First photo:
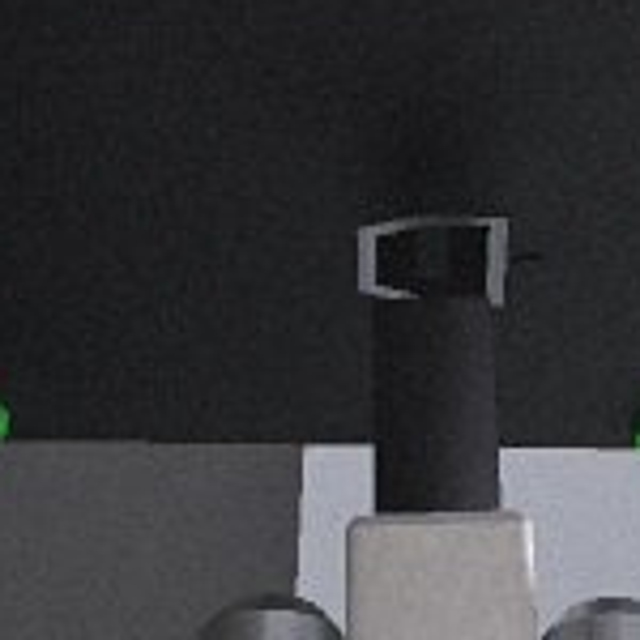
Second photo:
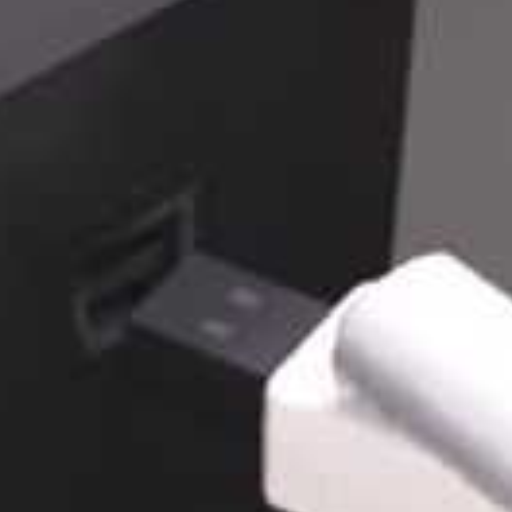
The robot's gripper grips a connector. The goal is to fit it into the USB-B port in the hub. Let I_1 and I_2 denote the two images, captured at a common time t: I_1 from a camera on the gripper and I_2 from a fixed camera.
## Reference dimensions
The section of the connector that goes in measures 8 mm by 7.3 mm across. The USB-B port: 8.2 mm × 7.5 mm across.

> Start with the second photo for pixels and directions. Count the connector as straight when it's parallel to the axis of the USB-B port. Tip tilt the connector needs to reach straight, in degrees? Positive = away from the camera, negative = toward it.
+7.4°

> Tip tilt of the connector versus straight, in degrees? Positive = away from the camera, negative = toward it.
-7.4°

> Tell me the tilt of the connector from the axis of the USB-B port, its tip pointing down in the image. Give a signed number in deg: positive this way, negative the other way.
13.4

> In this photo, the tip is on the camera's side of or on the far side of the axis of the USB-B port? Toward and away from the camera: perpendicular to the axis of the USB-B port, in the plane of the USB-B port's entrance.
Camera's side

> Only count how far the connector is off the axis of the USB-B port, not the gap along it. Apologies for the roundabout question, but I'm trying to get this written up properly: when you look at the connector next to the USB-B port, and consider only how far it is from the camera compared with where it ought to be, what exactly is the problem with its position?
It's too close to the camera

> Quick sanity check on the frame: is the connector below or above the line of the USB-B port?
Below

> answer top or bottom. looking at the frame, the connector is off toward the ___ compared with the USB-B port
bottom
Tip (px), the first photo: (430, 311)
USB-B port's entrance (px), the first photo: (431, 261)
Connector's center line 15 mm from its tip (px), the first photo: (439, 591)
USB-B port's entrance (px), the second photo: (133, 277)
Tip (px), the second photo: (158, 325)
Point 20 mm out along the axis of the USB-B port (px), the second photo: (340, 436)
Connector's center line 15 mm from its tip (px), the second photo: (353, 407)
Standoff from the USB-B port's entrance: 5 mm
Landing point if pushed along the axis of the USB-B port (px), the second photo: (112, 290)
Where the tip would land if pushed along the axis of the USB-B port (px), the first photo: (431, 245)

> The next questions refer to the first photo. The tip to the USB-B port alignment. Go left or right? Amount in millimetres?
0 mm

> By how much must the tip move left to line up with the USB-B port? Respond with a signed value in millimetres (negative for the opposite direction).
0
